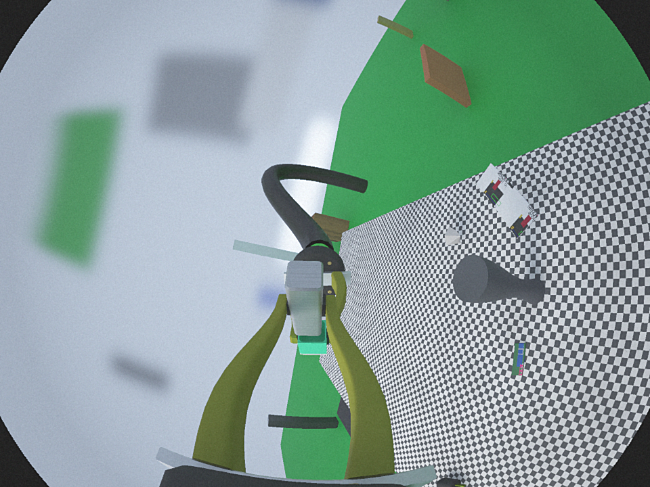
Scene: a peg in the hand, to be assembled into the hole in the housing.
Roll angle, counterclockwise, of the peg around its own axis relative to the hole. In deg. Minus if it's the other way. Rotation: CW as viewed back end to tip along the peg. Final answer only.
0

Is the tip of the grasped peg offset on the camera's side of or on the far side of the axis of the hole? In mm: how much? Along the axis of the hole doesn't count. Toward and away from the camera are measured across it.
Camera's side, 0.2 mm

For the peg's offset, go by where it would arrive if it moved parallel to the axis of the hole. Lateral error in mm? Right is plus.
-2.8 mm

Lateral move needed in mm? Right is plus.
2.8 mm

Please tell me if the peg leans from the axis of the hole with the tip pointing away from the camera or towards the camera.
Away

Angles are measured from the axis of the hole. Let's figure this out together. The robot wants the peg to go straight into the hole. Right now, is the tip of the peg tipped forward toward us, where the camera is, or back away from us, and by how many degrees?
Back away from us, 10 degrees.

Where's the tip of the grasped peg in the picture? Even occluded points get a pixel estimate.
(308, 324)

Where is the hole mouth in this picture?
(312, 331)

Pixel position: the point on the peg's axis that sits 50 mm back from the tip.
(305, 292)

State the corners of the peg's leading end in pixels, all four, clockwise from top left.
(297, 313), (319, 314), (319, 335), (296, 334)

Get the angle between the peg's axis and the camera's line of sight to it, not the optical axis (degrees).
24°

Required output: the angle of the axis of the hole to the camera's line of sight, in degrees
32°

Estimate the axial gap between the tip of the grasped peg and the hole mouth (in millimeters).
11.8 mm

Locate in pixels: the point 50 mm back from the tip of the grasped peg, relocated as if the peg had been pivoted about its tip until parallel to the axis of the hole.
(303, 282)

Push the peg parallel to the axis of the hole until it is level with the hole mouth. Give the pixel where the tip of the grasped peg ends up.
(309, 331)
